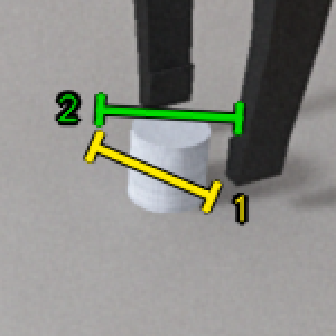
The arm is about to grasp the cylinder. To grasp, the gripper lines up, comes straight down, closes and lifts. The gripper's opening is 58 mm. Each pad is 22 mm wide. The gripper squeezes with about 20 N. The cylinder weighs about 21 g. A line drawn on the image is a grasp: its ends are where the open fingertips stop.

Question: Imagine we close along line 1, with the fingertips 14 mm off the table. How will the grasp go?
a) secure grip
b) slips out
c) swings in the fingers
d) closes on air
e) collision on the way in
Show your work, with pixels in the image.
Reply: Open fingertips: (94, 146) and (211, 196)
Way in: clear.
The fingers overlap it by 16 mm from their tips.
Width at the pads: 30 mm
Once gripped, the pads press on it head-on.
Weight: about 21 g
Center of mass: (168, 160), 8 mm horizontally from the middle of where it's gripped
The pads can hold that.
Answer: a
